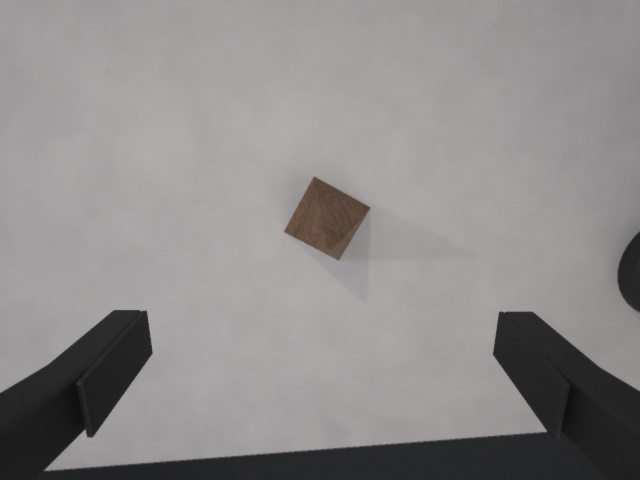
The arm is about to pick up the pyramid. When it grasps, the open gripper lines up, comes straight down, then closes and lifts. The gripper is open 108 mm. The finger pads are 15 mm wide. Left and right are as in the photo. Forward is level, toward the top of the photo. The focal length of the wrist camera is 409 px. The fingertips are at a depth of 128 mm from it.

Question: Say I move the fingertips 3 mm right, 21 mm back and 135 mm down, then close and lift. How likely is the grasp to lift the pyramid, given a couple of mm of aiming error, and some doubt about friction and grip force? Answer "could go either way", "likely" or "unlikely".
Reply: could go either way

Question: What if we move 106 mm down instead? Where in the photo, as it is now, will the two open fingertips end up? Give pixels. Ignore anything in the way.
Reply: (226, 236) and (419, 236)

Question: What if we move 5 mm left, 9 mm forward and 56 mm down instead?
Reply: (188, 248) and (435, 249)

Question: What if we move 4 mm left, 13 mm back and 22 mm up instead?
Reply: (108, 416) and (505, 418)

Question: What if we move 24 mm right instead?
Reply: (226, 332) and (571, 333)

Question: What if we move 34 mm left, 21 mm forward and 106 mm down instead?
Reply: (162, 198) and (359, 199)

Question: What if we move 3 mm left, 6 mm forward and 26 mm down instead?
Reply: (170, 281) and (461, 282)

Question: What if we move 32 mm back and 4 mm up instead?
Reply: (157, 423) and (487, 425)

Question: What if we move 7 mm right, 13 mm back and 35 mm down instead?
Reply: (206, 315) and (474, 316)
